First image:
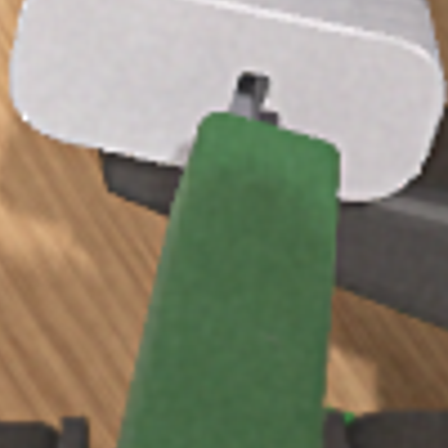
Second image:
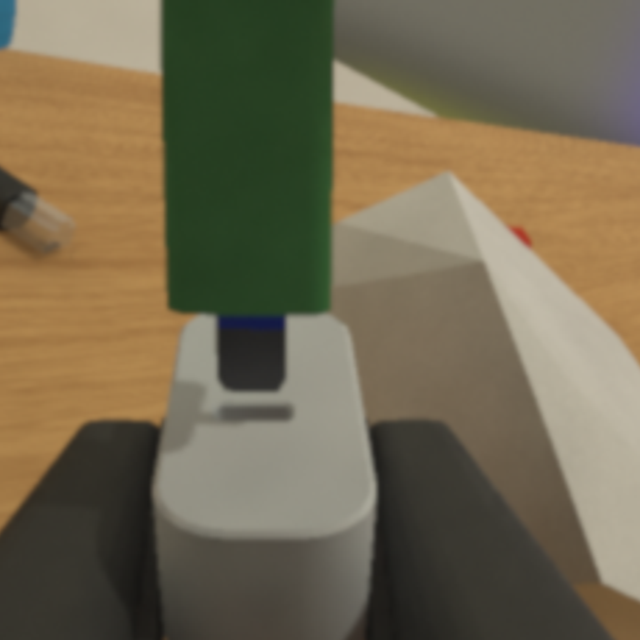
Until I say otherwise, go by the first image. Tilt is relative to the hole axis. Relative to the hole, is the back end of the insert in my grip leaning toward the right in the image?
No

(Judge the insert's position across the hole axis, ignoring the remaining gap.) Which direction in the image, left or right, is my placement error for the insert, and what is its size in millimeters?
Right, 1.2 mm

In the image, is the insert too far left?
No
